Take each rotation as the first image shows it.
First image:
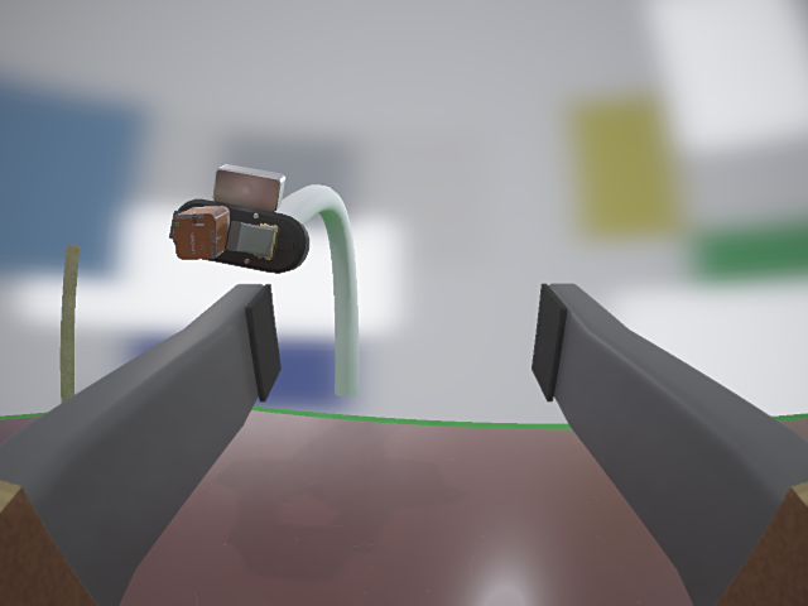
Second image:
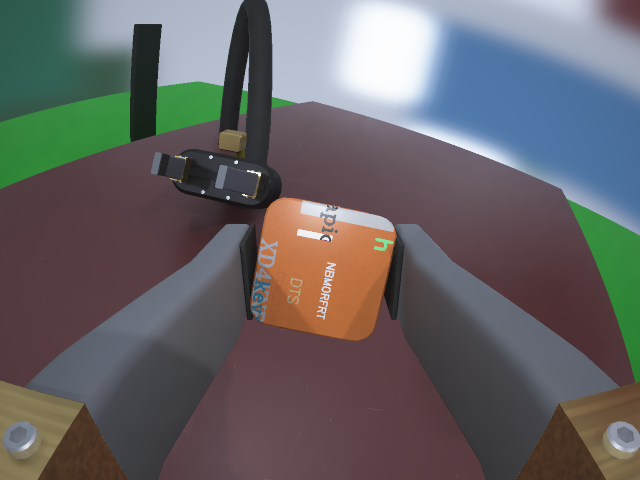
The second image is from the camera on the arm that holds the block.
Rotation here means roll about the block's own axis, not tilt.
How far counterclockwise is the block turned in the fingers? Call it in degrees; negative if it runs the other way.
11

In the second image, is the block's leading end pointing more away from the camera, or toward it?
away
